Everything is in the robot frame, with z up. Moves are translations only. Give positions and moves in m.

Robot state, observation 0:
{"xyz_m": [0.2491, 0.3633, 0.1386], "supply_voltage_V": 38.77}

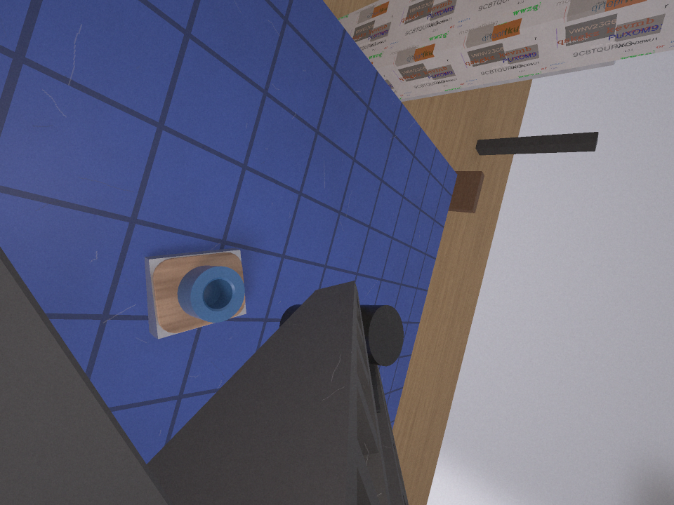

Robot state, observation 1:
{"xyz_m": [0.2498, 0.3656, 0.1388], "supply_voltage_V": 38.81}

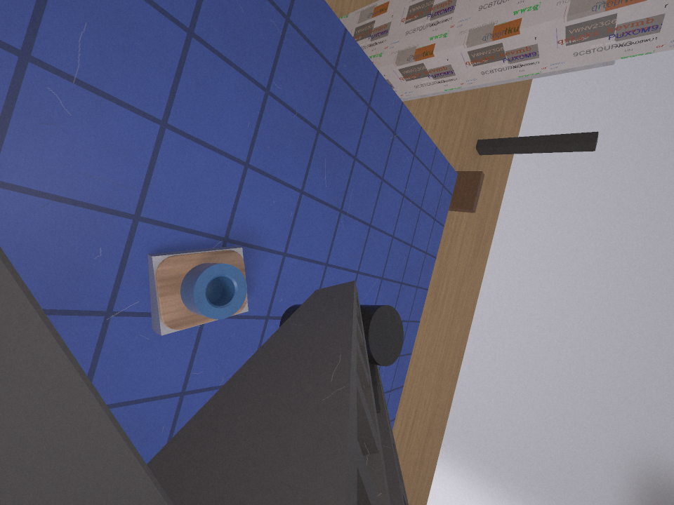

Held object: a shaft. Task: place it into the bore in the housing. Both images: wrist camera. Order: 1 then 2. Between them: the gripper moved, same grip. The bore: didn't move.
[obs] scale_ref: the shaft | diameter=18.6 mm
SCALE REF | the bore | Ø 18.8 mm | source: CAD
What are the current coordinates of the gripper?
[0.2498, 0.3656, 0.1388]
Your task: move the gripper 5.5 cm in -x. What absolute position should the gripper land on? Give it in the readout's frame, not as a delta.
[0.1948, 0.3656, 0.1388]
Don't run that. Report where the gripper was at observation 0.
[0.2491, 0.3633, 0.1386]
